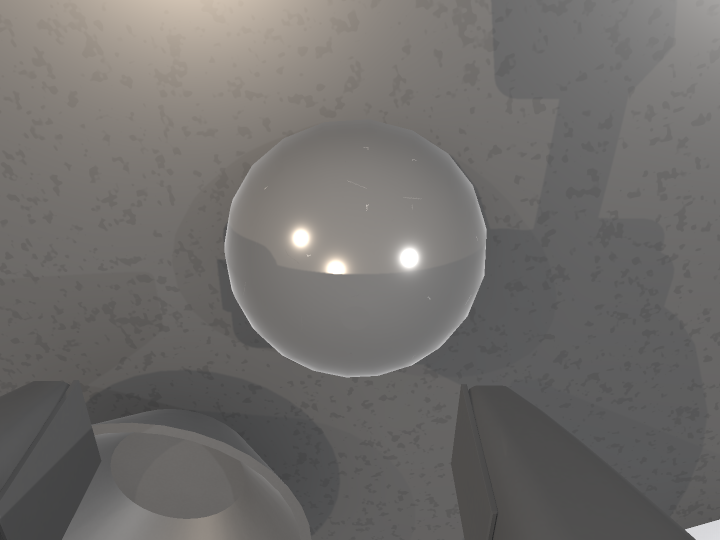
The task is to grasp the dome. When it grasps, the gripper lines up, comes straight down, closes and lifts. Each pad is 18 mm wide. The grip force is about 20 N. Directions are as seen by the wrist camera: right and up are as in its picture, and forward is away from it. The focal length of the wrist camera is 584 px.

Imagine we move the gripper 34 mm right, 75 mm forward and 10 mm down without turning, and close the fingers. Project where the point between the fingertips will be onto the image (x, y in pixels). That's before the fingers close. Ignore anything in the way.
(426, 389)

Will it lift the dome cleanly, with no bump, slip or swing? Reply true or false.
false

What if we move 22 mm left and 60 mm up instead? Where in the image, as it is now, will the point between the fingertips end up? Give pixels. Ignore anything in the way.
(142, 62)

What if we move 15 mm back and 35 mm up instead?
(258, 202)
